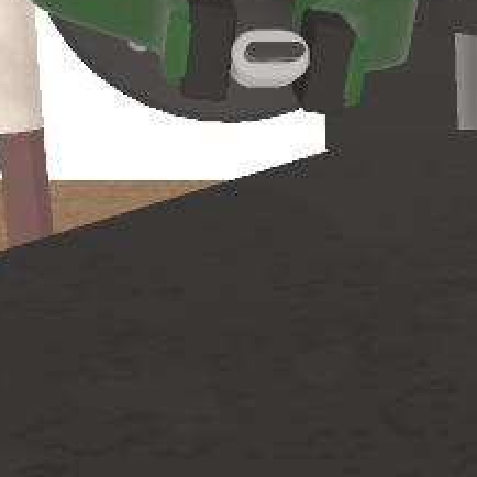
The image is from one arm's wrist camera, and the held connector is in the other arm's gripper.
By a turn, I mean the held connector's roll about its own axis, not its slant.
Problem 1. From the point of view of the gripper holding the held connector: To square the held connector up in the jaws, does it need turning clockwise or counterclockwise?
Counterclockwise
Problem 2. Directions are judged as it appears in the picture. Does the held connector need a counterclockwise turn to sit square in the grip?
No
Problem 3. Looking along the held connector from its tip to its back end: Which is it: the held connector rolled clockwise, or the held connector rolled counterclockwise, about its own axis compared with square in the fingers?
Counterclockwise
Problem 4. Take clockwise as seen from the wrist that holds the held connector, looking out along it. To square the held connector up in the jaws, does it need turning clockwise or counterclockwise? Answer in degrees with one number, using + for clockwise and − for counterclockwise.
-9
